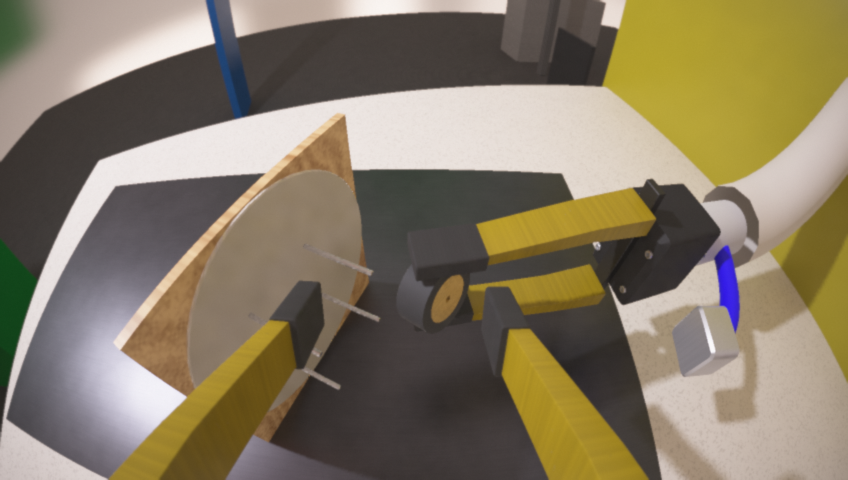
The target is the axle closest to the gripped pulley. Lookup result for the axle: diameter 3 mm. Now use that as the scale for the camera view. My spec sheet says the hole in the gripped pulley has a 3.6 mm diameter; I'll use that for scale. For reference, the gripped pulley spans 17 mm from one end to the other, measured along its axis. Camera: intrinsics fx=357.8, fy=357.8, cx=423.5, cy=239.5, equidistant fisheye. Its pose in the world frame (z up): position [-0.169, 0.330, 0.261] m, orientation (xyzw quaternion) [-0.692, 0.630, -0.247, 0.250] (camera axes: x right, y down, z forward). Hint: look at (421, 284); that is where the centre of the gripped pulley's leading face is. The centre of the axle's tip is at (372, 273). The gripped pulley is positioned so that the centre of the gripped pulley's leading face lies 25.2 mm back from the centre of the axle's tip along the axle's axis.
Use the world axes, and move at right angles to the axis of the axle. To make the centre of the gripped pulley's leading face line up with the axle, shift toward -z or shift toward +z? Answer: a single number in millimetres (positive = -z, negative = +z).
+0.4

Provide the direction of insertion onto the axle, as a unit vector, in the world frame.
[0.32, 0.95, 0.00]

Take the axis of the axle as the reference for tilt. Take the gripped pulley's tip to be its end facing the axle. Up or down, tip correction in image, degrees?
Down 7°

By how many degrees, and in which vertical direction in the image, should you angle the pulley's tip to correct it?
7° down

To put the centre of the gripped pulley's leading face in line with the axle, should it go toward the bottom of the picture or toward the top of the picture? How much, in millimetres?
down, 3.7 mm

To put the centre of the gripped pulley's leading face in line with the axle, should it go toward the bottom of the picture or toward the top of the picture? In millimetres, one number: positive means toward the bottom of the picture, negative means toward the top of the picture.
+3.7

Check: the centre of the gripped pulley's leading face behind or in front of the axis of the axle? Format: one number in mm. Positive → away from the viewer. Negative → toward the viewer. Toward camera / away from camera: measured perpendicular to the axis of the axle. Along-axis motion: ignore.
+1.9

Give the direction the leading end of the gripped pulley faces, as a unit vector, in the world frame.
[0.55, 0.81, -0.20]

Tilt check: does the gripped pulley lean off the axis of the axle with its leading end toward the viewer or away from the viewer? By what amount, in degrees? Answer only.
away, 18°

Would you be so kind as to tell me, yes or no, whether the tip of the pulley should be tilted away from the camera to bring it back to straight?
No

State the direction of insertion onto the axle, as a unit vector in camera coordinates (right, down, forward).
[-0.92, -0.32, 0.24]

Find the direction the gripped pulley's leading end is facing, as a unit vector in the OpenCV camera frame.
[-0.77, -0.35, 0.54]

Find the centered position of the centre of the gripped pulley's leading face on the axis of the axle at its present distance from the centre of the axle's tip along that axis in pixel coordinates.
(417, 291)

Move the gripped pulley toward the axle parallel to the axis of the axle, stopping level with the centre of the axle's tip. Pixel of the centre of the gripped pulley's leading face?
(376, 267)
